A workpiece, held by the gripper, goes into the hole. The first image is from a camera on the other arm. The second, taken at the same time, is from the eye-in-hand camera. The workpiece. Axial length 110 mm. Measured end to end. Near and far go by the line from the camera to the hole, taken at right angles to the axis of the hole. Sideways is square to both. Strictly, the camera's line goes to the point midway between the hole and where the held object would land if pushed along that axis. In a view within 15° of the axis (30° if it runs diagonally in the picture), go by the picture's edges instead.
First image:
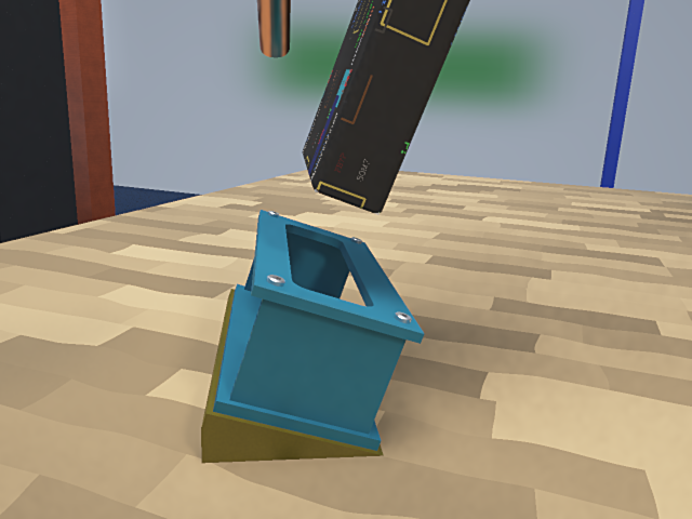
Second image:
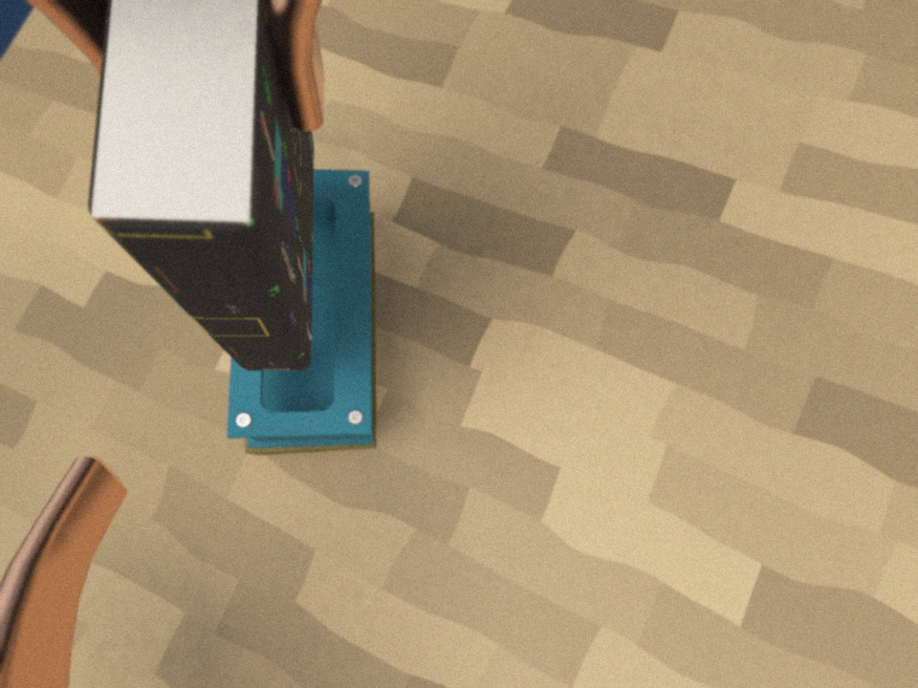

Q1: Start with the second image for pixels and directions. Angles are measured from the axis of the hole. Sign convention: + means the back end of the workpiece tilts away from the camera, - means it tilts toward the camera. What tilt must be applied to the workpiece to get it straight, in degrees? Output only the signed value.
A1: +3
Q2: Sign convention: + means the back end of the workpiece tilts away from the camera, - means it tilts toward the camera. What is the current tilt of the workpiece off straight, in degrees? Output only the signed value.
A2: -3
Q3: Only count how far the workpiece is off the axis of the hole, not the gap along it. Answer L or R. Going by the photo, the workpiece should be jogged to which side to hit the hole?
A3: R
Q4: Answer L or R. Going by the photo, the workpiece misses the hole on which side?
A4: L
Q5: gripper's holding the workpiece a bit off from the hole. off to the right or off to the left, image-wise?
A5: to the left
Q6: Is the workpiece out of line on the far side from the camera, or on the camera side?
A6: On the far side from the camera, 8.2 mm.
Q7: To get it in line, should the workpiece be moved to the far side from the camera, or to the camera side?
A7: To the camera side, 8.2 mm.
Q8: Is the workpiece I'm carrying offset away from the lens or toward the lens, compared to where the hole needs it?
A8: It's offset away from the lens.
